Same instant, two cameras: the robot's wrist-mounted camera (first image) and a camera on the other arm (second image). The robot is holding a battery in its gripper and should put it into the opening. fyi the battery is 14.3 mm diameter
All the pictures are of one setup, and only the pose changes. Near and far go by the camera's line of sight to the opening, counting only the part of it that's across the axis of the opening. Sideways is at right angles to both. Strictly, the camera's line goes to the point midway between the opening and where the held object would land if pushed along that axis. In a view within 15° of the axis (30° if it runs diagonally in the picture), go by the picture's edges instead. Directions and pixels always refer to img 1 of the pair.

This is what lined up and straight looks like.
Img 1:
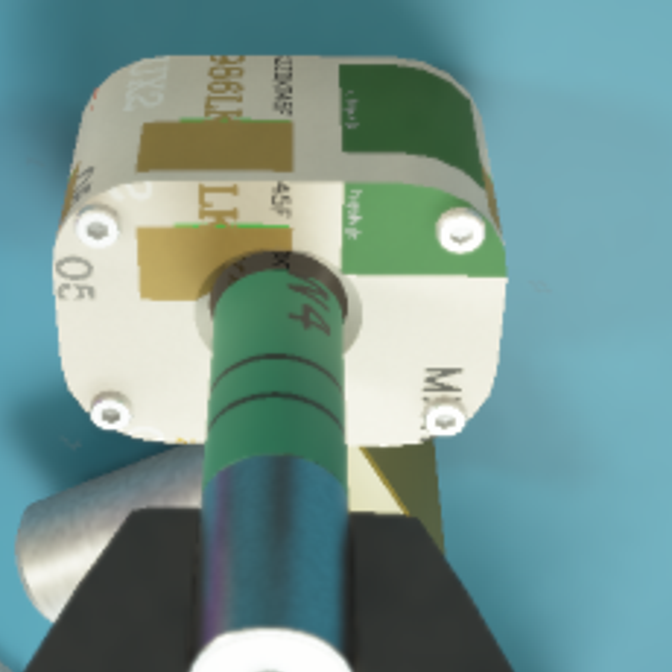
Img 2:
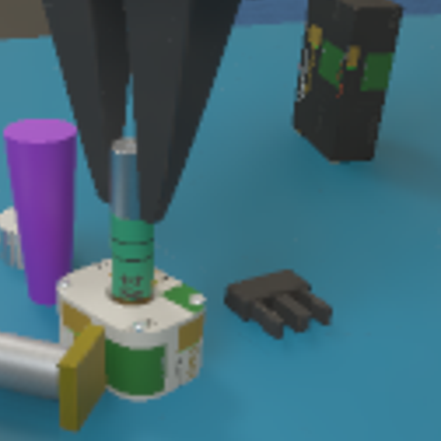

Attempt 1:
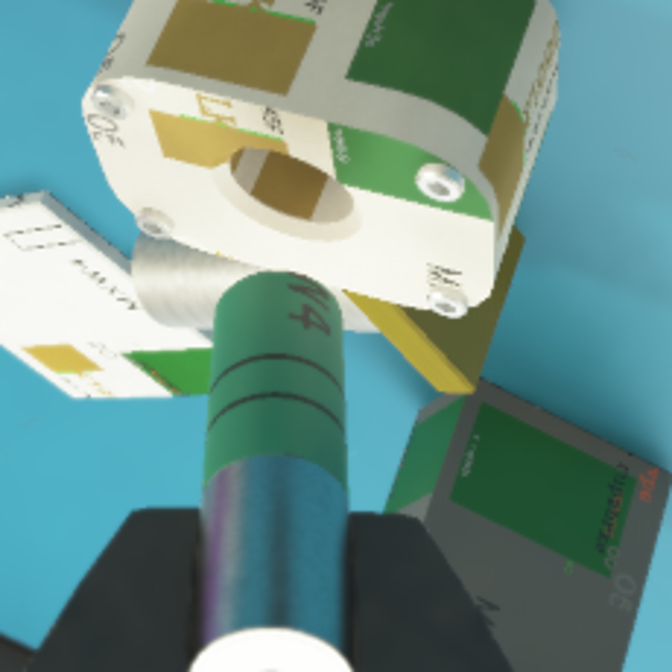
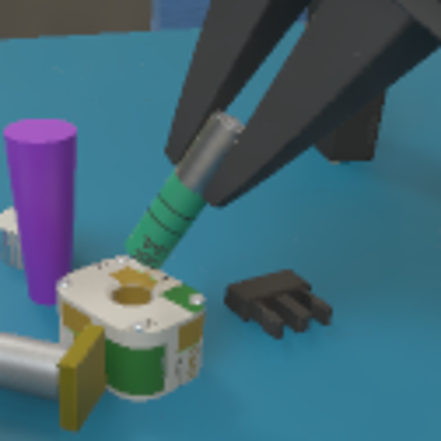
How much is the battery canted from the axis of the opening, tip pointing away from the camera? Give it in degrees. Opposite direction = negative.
29.5
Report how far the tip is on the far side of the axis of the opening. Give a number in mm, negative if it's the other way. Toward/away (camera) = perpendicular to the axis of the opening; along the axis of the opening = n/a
-1.5
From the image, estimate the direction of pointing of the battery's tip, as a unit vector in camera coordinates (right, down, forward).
[0.04, -0.57, 0.82]

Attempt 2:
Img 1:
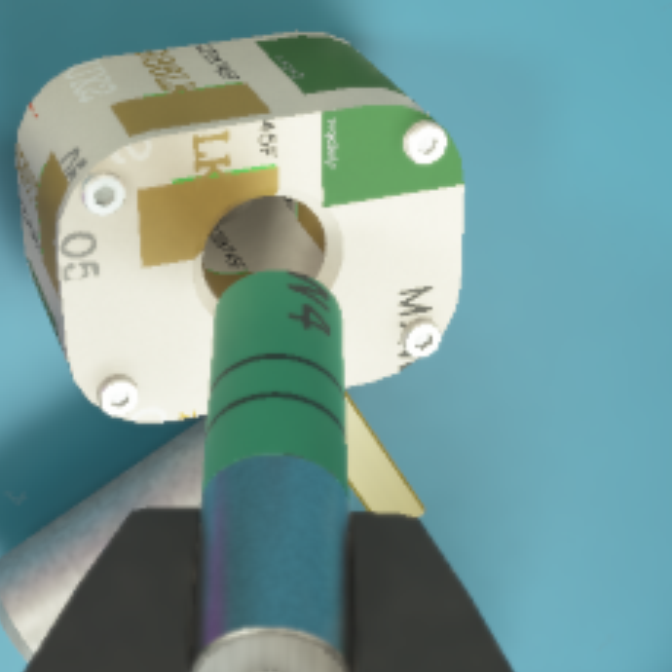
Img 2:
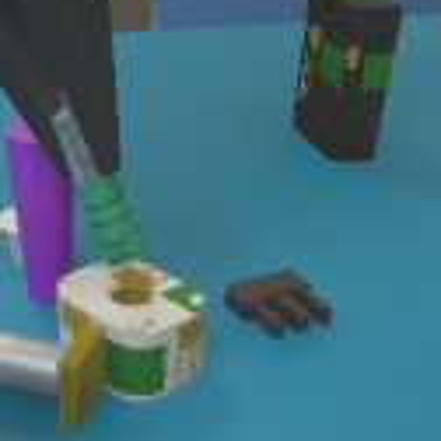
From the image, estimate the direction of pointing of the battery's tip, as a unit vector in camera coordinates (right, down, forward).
[0.04, -0.57, 0.82]

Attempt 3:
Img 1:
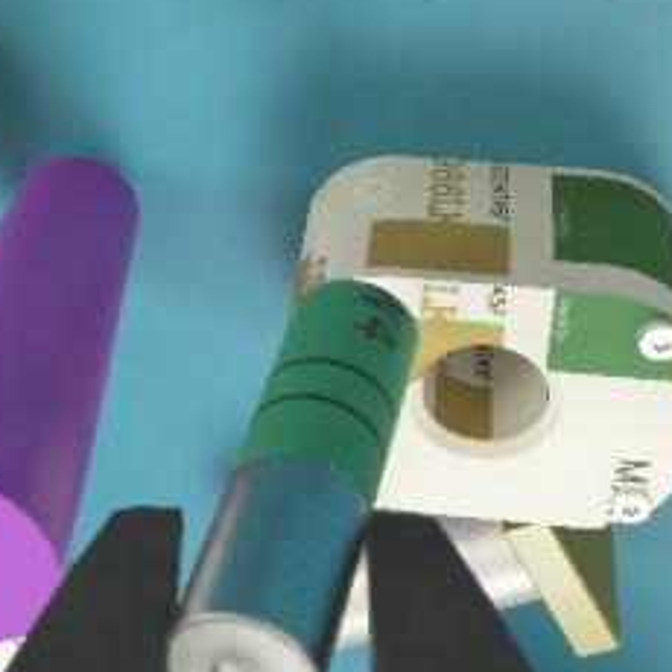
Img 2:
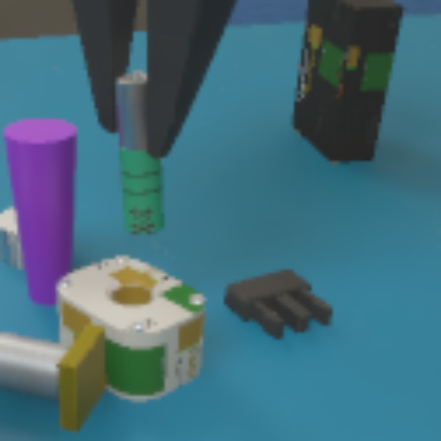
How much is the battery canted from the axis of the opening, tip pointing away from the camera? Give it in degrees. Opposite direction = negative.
0.8
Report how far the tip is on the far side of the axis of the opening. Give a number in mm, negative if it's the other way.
-19.5
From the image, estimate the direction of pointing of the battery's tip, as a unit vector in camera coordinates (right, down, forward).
[0.27, -0.53, 0.81]

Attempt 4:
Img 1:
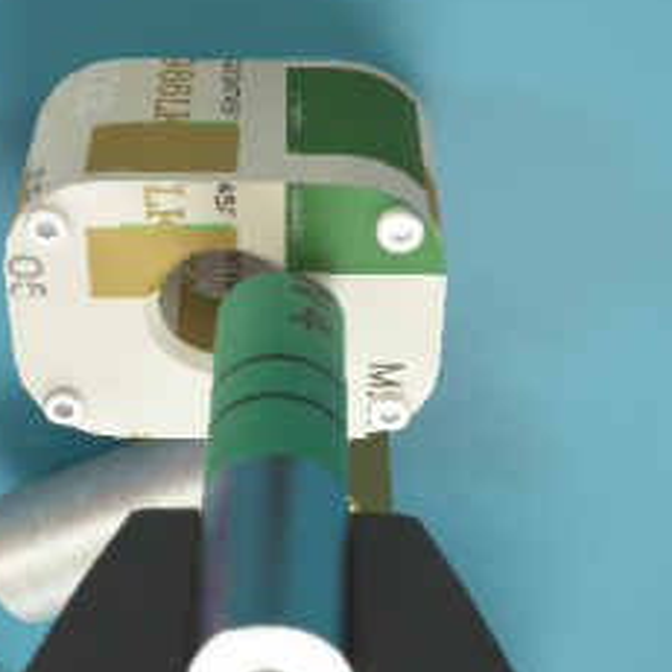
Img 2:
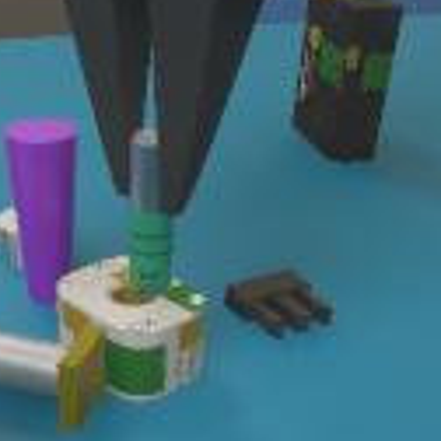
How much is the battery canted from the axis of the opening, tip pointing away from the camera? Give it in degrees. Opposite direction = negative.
0.5
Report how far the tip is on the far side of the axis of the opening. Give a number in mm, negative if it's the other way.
-2.5
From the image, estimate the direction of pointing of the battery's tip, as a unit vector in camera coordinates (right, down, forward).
[0.05, -0.56, 0.83]
